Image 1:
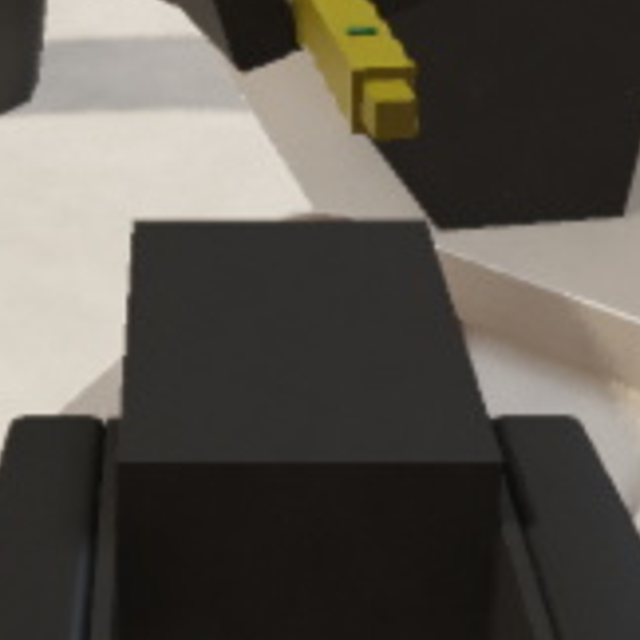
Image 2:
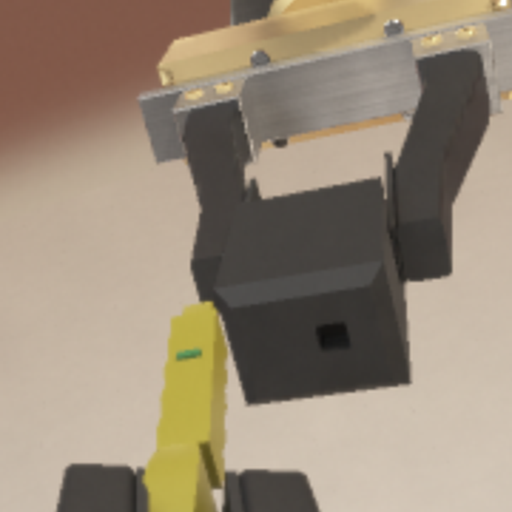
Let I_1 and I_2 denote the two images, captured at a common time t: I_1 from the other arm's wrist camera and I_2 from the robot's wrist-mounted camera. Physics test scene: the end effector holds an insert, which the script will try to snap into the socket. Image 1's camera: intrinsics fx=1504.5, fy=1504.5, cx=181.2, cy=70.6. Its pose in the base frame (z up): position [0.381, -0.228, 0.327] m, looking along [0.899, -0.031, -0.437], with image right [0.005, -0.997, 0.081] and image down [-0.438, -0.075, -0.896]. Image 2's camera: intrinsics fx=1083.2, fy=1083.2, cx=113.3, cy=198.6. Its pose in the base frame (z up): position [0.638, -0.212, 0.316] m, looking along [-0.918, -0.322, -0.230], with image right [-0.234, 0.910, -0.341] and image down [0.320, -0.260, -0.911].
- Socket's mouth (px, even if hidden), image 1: [237, 303]
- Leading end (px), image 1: [395, 119]
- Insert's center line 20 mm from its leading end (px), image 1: [352, 49]
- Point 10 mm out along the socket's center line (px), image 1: [234, 248]
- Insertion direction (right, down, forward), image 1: [0.00, 0.38, -0.92]
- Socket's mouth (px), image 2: [333, 337]
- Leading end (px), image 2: [200, 316]
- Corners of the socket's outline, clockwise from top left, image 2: [314, 326], [345, 321], [351, 348], [321, 353]
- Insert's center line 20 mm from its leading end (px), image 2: [194, 398]
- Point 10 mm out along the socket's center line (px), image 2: [330, 373]
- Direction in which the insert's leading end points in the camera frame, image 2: [0.11, -0.39, 0.91]
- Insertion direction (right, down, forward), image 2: [0.21, -0.38, 0.90]
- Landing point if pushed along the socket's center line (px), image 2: [212, 277]
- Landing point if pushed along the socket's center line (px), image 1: [413, 176]

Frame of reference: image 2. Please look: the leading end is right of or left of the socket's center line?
Left

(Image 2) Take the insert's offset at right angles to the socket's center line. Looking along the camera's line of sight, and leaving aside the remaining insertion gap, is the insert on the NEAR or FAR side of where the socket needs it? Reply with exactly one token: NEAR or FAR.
NEAR

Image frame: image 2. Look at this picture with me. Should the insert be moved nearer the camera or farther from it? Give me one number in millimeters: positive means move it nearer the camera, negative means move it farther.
-6.2 mm

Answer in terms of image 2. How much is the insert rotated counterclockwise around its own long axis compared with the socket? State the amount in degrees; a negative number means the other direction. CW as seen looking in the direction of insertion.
-1.0
